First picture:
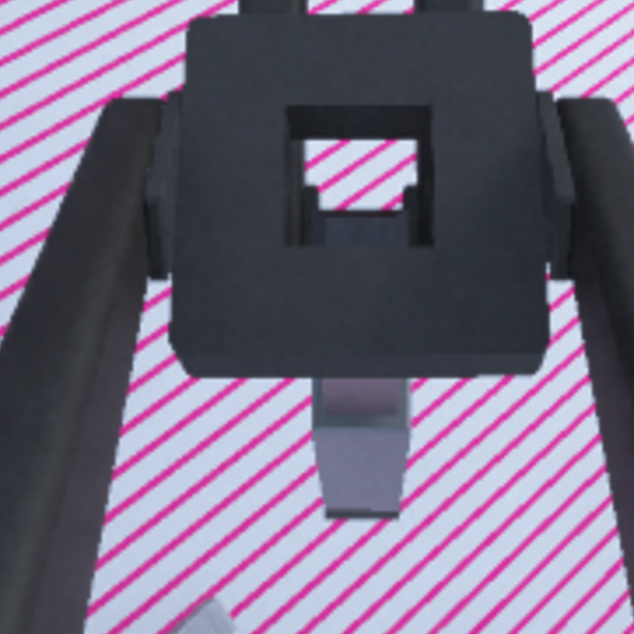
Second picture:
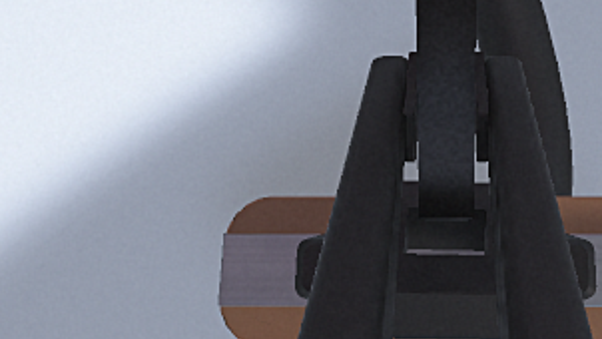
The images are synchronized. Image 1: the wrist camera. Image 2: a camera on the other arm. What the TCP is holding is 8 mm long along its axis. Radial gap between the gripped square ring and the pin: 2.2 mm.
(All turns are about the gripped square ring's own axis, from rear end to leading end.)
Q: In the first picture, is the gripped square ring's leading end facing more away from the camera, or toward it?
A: away
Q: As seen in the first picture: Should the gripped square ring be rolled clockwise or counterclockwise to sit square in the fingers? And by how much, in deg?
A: 0°
